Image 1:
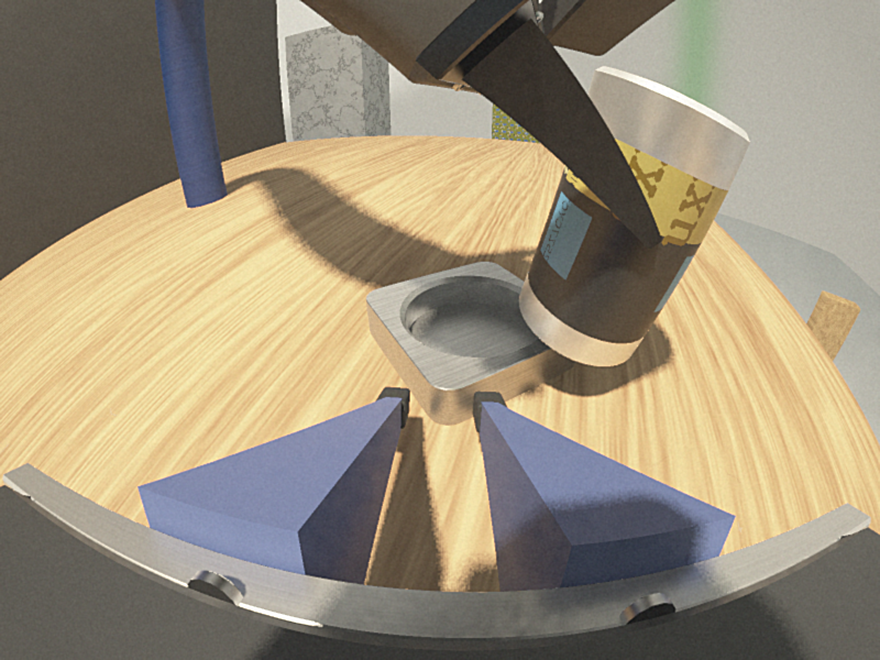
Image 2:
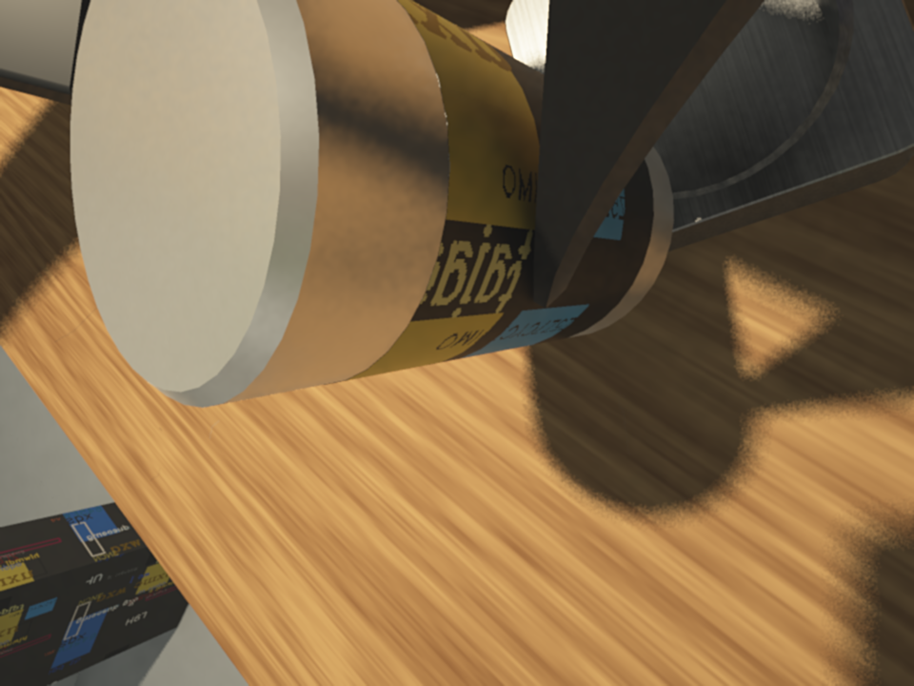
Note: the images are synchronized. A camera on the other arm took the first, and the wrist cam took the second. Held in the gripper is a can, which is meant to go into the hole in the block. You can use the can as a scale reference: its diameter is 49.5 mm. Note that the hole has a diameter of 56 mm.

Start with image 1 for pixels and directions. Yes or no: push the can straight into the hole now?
No. Swing the can's tail end 11° left and 5° farther from the camera, pivoting on its lower end. Move the can 0.0418 m left and 0.0037 m farther from the camera. Then push it straight in.
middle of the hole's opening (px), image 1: (473, 309)
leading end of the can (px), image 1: (577, 320)
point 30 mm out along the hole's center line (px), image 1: (476, 241)
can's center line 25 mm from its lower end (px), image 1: (604, 268)
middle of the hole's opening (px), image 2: (681, 58)
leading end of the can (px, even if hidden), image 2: (563, 226)
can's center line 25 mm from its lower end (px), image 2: (501, 217)
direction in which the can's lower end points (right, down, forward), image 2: [0.63, -0.10, 0.77]
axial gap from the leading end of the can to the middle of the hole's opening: 0.0049 m
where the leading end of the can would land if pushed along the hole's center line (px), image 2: (570, 231)
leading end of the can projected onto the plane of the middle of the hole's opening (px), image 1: (575, 331)
